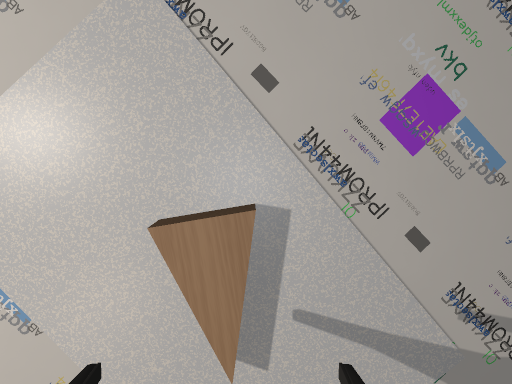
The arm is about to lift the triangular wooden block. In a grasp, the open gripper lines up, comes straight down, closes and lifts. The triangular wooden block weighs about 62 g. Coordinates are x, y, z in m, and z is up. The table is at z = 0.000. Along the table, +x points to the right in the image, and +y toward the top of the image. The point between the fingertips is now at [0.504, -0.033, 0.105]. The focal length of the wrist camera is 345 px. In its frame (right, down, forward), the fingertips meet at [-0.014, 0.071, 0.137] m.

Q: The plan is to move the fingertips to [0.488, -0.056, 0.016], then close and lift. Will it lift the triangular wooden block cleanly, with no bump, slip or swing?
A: Yes

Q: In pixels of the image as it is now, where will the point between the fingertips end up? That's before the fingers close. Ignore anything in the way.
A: [206, 319]

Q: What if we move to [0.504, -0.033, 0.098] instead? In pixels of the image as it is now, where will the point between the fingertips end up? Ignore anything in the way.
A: [222, 359]

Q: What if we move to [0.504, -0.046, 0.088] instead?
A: [224, 373]
